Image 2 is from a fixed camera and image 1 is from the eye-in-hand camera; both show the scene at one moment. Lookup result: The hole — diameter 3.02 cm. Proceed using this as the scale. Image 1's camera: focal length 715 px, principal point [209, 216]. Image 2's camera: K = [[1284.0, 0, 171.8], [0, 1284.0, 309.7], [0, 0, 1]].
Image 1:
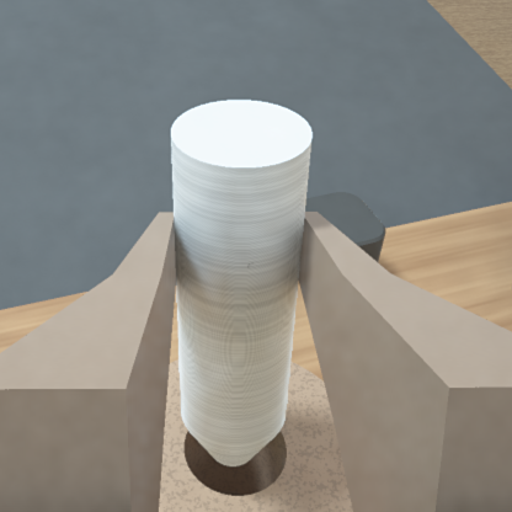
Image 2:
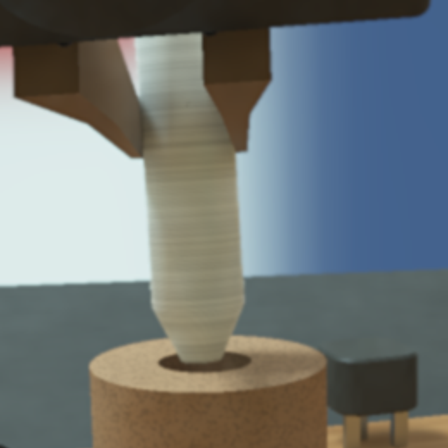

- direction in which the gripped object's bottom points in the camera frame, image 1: [0.00, 0.82, 0.58]
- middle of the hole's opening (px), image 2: [204, 361]
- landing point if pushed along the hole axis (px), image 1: [232, 448]

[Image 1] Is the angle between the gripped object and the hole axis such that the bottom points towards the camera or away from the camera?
towards

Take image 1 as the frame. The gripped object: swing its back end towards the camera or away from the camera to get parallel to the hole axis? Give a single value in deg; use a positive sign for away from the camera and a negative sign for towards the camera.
-4
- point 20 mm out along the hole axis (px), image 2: [203, 299]
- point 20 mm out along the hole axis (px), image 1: [239, 406]
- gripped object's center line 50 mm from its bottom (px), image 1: [235, 321]

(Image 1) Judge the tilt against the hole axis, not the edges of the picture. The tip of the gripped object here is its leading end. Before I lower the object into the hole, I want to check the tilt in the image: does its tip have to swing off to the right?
No

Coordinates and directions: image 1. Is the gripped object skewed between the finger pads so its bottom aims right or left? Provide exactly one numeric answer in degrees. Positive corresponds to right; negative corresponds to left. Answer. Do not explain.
0
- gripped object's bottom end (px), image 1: [232, 447]
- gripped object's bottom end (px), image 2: [201, 359]
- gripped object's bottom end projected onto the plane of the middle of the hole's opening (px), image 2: [201, 361]
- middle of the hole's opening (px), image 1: [235, 447]
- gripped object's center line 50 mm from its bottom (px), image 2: [192, 202]

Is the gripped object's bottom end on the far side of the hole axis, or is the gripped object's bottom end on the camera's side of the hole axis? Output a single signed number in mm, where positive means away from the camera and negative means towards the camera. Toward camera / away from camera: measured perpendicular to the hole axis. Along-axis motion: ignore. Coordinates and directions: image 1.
-0.4
